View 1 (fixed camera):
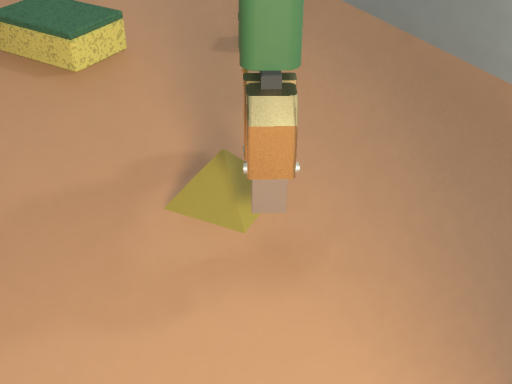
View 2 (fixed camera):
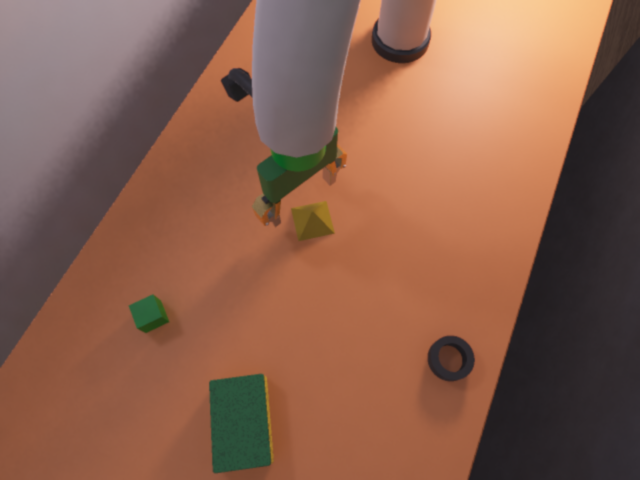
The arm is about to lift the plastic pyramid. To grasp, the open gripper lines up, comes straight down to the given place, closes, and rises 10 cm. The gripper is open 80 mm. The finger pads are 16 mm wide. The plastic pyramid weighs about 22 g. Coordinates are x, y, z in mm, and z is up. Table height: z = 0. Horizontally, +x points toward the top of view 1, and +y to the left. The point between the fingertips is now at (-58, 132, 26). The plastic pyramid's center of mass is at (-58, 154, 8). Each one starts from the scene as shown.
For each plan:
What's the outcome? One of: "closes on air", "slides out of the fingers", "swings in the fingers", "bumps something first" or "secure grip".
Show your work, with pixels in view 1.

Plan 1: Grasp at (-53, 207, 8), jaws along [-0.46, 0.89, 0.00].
Open fingertips: (53, 198) and (195, 161)
Their height above the table: 8 mm
Way in: a finger hits the plastic pyramid at (213, 159).
Answer: bumps something first

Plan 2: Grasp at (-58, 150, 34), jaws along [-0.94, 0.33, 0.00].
Open fingertips: (197, 183) and (255, 109)
Their height above the table: 34 mm
Way in: clear.
Between the pads: nothing. They close 5 mm short of it.
Answer: closes on air
